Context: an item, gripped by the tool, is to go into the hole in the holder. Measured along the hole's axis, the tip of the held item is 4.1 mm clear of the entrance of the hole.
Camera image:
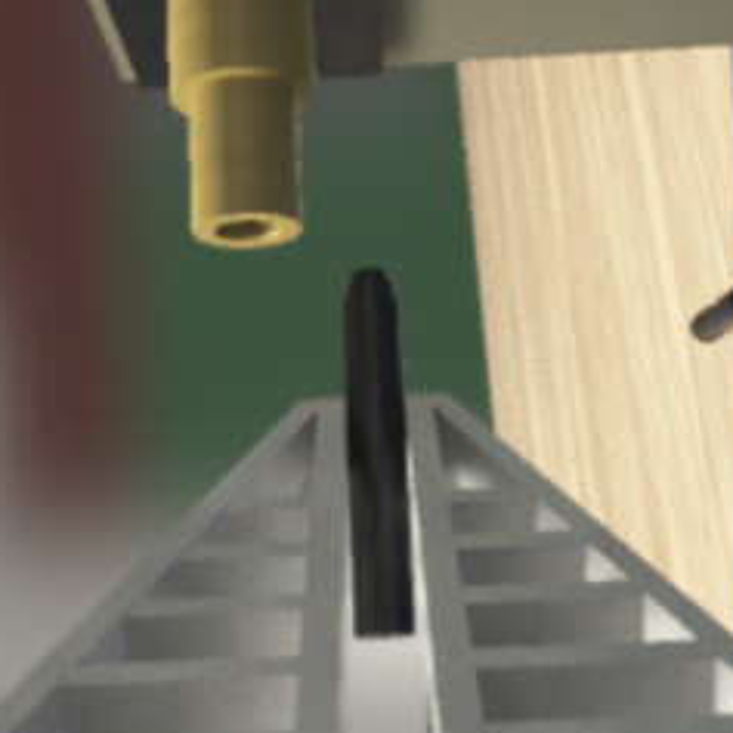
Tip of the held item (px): (369, 273)
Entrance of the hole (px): (247, 230)
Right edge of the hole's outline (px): (278, 229)
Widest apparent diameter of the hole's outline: 62 px
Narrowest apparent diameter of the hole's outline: 19 px
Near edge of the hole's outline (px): (245, 221)
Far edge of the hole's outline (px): (248, 240)
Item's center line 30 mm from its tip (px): (382, 573)
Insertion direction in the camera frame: [-0.05, -0.96, 0.28]
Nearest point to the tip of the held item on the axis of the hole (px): (248, 270)
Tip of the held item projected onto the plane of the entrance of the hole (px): (366, 234)

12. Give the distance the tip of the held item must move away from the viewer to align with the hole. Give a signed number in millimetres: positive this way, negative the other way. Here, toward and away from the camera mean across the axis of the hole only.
-3.0

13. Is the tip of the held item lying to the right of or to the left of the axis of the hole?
Right

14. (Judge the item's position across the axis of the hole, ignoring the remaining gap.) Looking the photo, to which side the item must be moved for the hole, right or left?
Left

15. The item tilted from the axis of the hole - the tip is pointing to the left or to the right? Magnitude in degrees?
Right, 1°
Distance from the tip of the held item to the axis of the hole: 12.4 mm
